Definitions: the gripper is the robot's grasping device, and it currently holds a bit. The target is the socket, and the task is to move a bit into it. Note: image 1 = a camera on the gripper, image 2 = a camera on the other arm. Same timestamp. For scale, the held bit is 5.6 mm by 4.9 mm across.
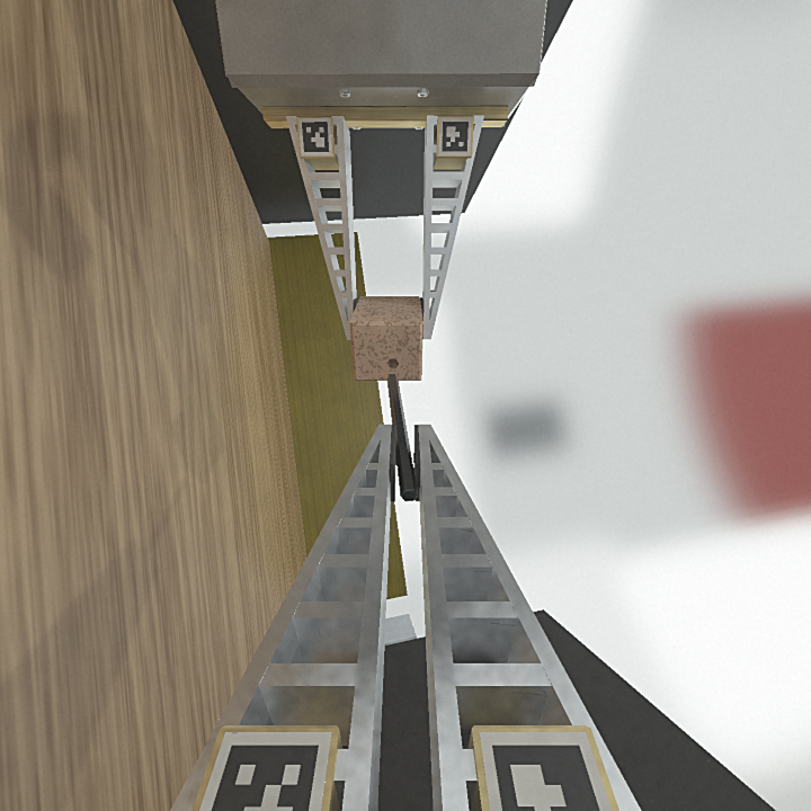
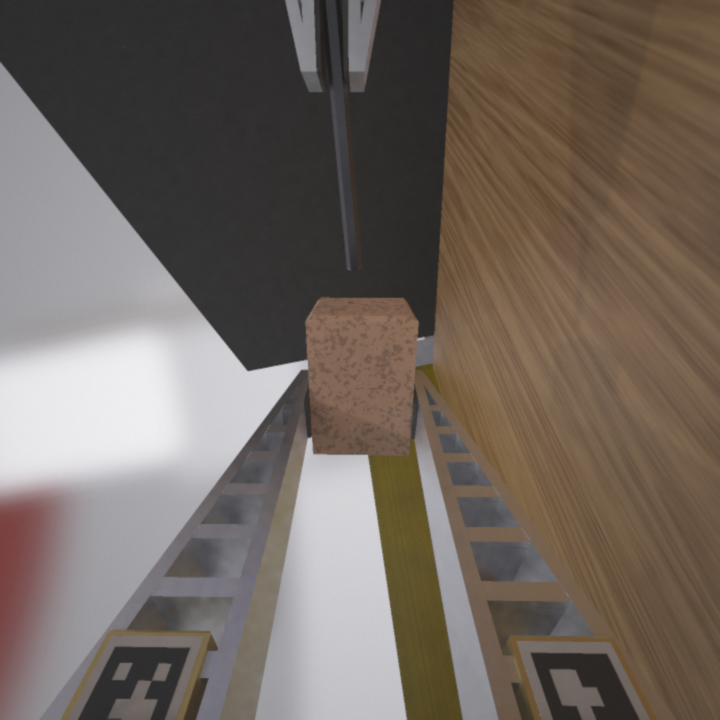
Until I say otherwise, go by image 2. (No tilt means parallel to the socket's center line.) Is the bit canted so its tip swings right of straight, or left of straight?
Right
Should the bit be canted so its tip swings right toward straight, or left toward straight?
Left
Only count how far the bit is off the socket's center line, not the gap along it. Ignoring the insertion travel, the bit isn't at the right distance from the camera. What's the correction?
Bring it closer to the camera.
